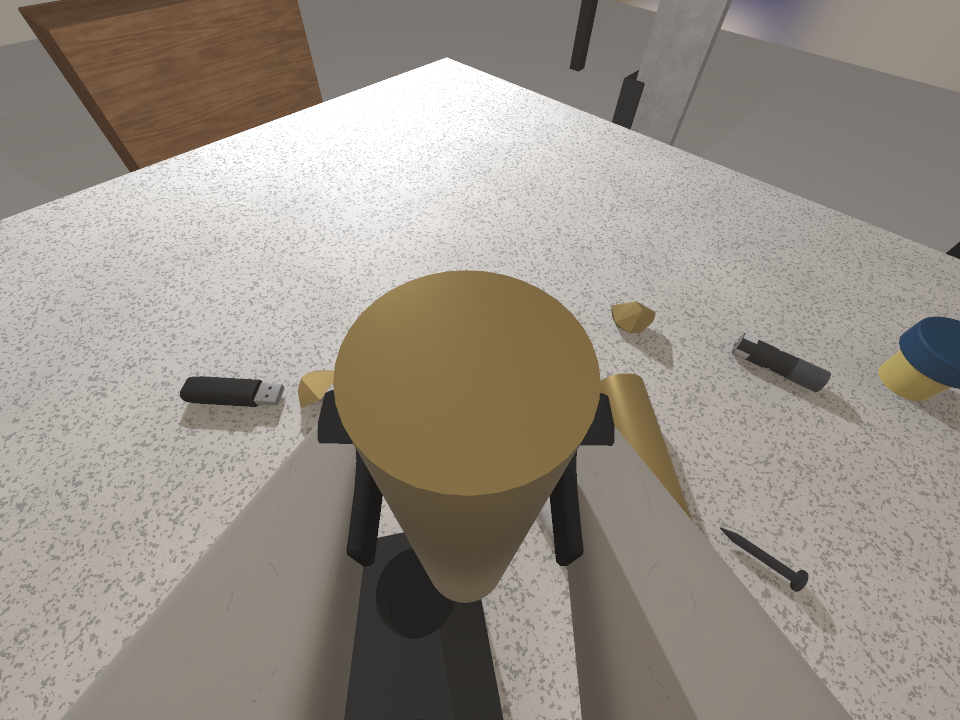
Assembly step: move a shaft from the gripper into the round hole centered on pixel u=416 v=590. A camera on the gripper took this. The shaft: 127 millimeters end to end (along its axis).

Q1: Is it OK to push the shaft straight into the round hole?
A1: No. Move the shaft 17.8 mm left and 9.5 mm down in the image. Then push it straight in.
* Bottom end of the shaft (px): (465, 557)
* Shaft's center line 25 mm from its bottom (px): (466, 544)
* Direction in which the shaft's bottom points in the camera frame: [-0.03, 0.56, 0.83]
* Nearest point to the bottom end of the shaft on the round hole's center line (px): (414, 587)
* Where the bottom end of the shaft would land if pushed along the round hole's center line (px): (465, 562)
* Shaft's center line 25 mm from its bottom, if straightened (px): (466, 542)
